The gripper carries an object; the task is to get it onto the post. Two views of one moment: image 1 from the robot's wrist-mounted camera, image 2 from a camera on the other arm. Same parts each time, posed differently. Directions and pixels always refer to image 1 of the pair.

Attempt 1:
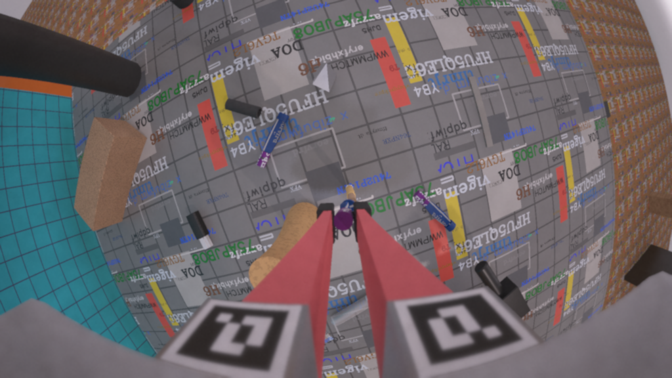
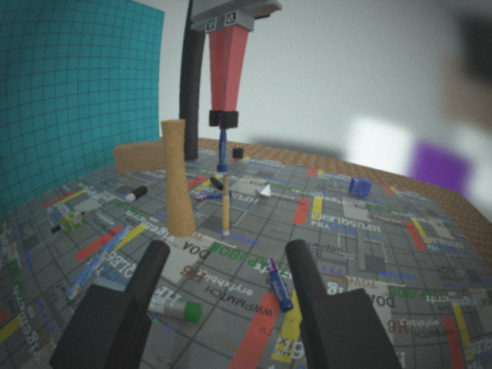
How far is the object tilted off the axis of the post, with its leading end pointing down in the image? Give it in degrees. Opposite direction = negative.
5

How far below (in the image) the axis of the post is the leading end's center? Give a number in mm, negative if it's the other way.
3.6

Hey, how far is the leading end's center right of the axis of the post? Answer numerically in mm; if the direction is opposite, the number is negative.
-3.0
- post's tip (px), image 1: [352, 201]

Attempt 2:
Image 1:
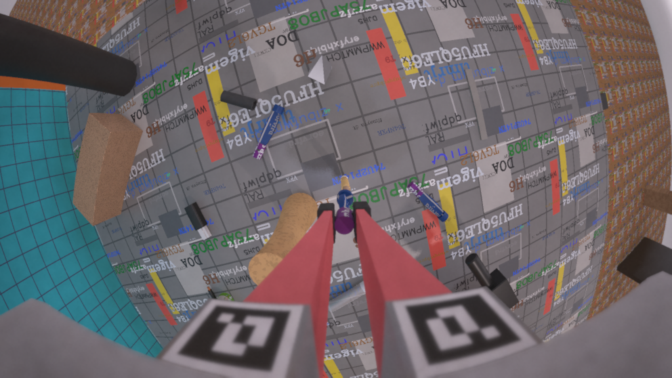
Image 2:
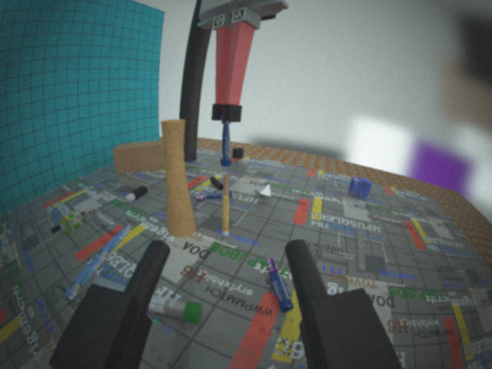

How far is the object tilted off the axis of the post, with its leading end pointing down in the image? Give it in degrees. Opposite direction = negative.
0

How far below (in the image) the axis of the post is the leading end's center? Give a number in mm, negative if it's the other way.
-1.4

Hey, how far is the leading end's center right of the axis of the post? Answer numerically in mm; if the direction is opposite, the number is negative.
-2.0
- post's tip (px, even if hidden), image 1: [347, 195]

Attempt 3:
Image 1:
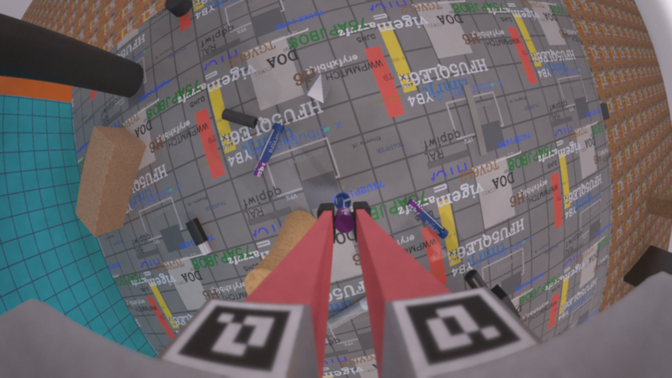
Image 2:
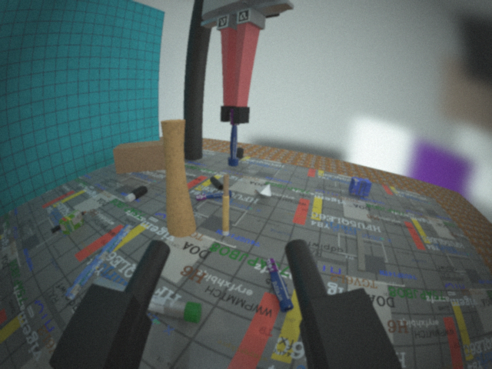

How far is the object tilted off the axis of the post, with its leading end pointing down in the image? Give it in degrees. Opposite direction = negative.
-1

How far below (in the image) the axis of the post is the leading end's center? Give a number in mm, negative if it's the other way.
-12.0

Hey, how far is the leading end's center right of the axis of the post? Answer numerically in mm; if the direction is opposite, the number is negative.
-1.5
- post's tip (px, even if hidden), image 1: [344, 213]
